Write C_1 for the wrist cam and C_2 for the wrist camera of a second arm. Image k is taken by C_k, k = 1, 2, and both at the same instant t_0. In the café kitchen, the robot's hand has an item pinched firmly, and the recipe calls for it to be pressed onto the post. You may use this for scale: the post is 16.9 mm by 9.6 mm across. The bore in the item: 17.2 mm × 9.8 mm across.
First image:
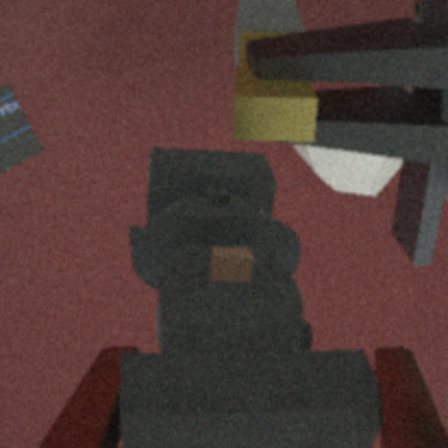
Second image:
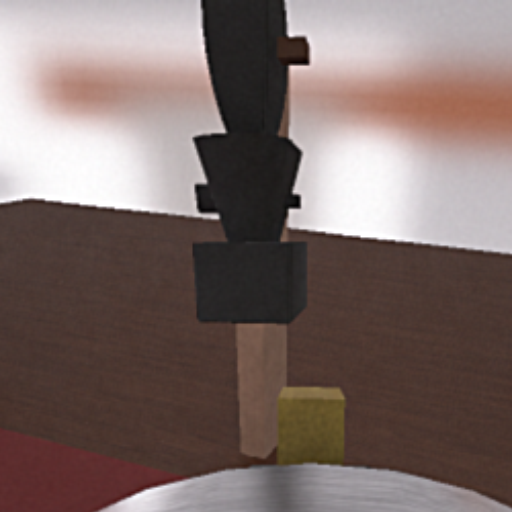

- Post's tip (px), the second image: [311, 392]
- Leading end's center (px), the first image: [205, 185]
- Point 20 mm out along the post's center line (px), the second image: [311, 255]
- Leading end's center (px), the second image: [256, 314]
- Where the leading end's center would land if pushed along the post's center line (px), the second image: [258, 384]
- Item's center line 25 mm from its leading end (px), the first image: [217, 255]
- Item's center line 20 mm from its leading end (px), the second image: [253, 184]
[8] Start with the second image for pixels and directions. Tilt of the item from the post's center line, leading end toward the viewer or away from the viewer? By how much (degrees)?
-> 8.3° away
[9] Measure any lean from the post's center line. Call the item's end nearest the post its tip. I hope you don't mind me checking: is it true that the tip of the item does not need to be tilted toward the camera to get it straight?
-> No
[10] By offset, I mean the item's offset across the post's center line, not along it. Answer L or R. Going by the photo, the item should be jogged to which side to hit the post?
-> R
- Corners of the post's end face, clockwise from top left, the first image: [233, 96], [317, 99], [313, 141], [233, 139]
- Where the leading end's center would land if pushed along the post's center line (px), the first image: [209, 159]
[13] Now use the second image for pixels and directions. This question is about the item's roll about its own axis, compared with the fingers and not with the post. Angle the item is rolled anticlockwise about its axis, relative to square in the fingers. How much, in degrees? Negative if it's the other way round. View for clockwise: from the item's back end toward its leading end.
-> -11.4
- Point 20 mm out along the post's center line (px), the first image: [277, 159]
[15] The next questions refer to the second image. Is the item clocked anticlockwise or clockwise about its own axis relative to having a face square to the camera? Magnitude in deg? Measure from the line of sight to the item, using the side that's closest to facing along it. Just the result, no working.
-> 11.1° clockwise
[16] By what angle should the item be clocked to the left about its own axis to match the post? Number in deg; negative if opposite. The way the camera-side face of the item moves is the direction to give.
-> -5.9
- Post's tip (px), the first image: [274, 119]
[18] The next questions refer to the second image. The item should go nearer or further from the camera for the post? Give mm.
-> Nearer, 13.8 mm.
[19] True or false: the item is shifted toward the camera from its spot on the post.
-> False
